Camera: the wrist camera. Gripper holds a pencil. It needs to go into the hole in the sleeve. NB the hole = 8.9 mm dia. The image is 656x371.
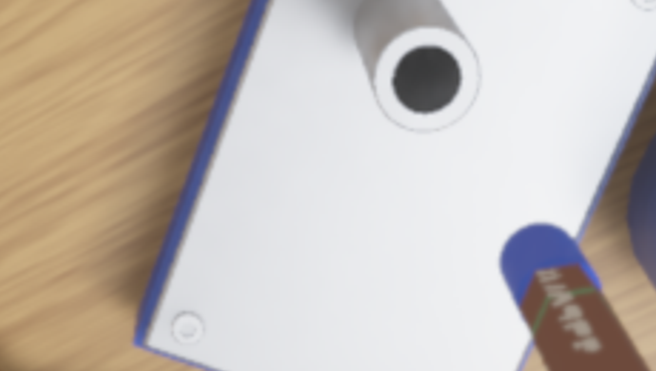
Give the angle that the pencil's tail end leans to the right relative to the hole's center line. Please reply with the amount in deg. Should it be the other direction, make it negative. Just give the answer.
0
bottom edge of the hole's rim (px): [424, 115]
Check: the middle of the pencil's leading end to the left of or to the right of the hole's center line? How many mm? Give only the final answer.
right, 4.4 mm
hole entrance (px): [426, 79]
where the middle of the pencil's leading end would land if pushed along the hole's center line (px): [459, 113]
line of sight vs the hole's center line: 12 deg
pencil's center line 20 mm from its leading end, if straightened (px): [570, 318]
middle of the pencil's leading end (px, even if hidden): [537, 257]
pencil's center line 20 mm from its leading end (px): [570, 318]
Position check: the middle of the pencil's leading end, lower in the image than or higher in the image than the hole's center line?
lower
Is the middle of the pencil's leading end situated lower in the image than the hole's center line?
yes
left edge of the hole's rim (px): [391, 79]
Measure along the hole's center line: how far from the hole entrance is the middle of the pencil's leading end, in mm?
Can't tell exactly from nearly end-on: roughly 50 to 77 mm. A side view would settle it.
